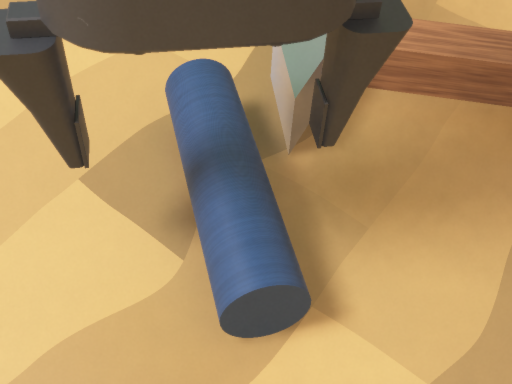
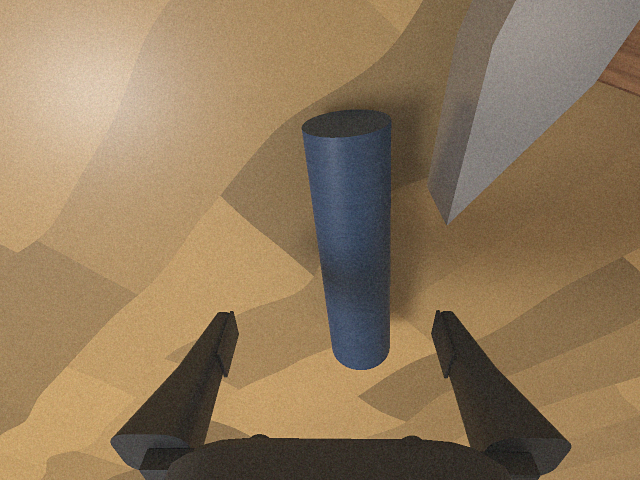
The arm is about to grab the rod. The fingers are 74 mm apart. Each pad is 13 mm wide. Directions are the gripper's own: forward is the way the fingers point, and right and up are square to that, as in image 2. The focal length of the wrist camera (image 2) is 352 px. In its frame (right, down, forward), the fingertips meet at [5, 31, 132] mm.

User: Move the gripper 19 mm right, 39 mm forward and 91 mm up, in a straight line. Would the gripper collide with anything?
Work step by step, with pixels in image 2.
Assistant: Path of the gripper's tip: [333, 322] to [390, 29]
Height above the table: 43 mm to 4 mm
After 40 mm, a finger hits the hammer at [467, 205].
Answer: Yes
